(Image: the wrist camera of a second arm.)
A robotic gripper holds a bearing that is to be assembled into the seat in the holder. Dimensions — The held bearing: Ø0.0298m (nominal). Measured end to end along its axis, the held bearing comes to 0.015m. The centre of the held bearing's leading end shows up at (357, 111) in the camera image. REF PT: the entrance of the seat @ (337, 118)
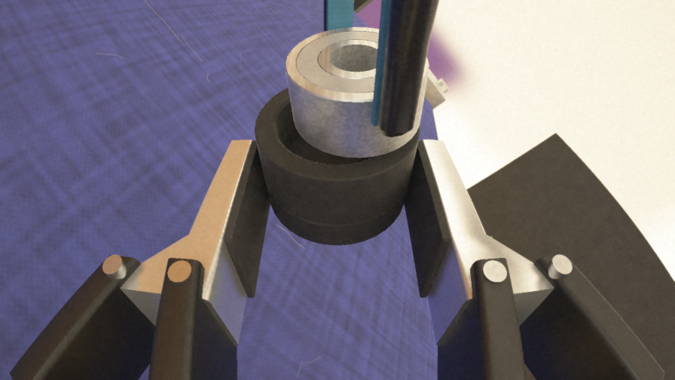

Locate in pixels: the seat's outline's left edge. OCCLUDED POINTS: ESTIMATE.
(276, 117)

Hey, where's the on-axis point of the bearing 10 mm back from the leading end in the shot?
(356, 75)

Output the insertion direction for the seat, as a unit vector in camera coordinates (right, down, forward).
[0.00, 0.66, 0.75]

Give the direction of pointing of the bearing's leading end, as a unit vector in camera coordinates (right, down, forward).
[0.04, 0.61, 0.79]

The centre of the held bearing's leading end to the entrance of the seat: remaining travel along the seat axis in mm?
3.8 mm

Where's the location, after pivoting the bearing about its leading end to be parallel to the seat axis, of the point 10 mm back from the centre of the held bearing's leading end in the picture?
(358, 74)

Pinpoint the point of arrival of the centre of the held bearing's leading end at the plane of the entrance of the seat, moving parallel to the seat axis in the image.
(356, 123)

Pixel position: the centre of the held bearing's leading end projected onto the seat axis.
(337, 105)

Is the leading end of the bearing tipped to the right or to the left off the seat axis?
Right

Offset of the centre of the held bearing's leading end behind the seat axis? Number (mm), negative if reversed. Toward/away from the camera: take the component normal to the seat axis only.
-1.9

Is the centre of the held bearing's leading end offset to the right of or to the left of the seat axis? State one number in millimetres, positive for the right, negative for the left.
4.7

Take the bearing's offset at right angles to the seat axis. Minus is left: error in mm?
4.7 mm

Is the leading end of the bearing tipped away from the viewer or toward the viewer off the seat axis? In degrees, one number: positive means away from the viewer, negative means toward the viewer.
3.4

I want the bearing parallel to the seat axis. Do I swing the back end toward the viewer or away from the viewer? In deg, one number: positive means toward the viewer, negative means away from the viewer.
-3.4
